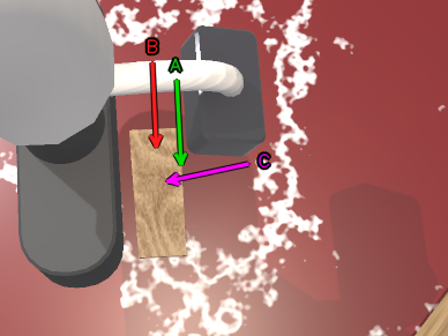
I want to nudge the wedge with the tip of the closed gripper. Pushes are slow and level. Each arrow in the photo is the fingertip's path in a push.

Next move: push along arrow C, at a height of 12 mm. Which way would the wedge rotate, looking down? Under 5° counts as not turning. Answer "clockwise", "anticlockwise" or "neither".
neither
